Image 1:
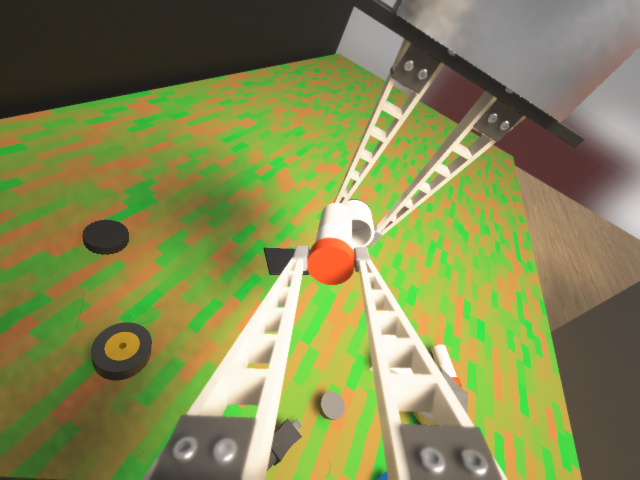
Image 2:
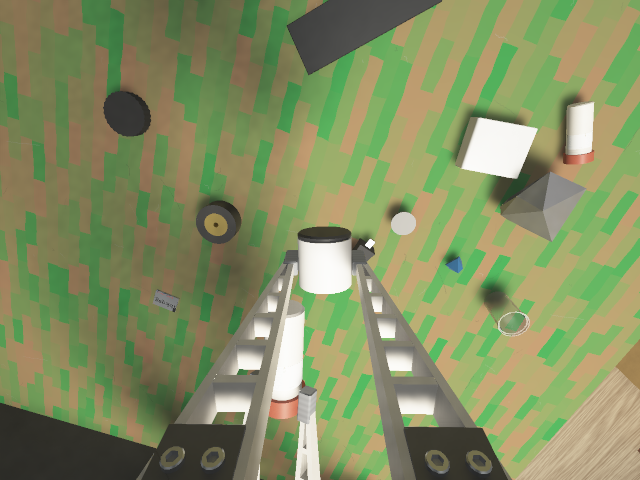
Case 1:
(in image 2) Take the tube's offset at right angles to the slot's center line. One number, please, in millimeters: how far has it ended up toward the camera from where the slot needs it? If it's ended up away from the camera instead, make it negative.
+8.4 mm
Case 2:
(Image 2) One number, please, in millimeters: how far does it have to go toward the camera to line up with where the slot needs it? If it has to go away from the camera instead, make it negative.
-8.4 mm
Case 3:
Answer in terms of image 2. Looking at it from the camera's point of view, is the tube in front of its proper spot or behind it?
front
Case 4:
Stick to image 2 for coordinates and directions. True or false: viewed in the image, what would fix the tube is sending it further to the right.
True
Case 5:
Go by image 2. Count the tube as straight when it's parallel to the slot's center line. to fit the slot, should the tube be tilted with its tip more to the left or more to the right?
left
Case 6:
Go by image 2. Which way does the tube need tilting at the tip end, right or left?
Left
